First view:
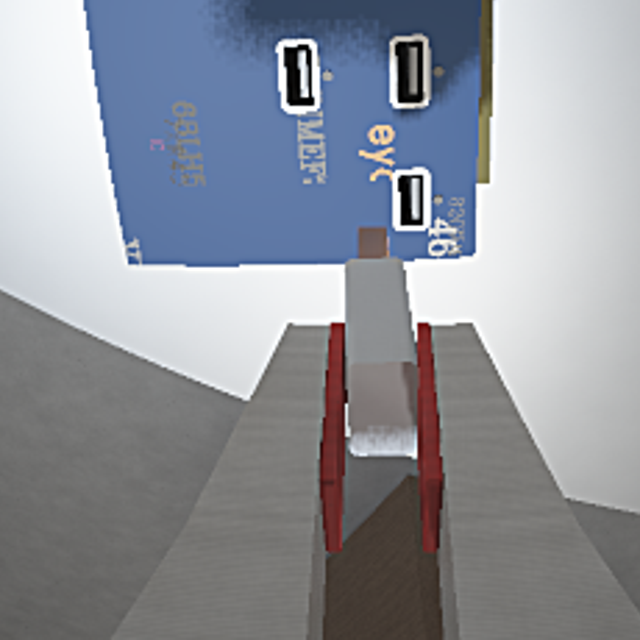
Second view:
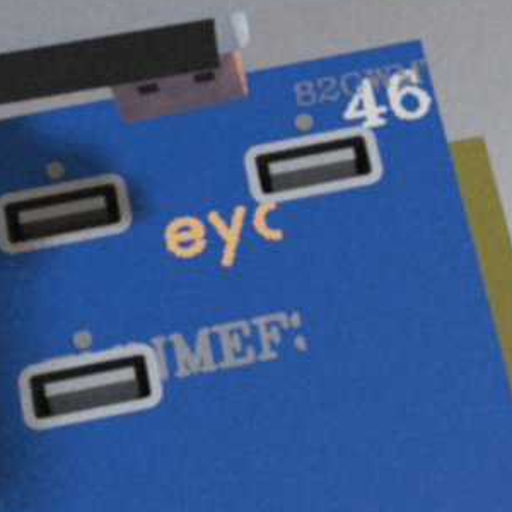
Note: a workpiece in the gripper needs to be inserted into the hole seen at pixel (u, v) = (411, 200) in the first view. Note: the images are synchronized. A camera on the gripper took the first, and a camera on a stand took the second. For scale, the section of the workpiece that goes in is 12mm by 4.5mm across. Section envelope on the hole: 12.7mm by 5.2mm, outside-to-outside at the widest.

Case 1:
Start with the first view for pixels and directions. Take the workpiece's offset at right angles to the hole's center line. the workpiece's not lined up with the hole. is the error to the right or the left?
to the left
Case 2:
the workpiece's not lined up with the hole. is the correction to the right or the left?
to the right
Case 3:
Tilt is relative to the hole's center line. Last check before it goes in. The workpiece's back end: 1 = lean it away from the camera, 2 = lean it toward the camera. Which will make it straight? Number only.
1
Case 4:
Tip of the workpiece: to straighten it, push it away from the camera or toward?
Toward
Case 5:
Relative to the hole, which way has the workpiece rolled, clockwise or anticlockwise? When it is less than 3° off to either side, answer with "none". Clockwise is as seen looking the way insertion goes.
none
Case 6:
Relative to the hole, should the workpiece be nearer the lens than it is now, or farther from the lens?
Farther
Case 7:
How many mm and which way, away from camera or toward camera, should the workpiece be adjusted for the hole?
14 mm away from the camera.
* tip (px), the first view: (372, 259)
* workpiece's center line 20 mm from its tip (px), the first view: (377, 334)
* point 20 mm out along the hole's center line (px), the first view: (420, 257)
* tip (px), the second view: (183, 90)
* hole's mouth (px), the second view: (313, 164)
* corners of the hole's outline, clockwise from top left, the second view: (253, 155), (363, 134), (373, 174), (262, 195)
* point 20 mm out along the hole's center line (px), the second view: (306, 77)
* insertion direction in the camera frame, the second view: [0.03, 0.49, 0.87]
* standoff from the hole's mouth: 38 mm
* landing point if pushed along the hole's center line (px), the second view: (212, 258)
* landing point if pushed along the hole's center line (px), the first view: (364, 146)
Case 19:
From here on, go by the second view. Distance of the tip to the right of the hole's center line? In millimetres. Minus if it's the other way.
-12
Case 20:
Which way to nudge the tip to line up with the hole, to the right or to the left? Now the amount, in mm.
12 mm right
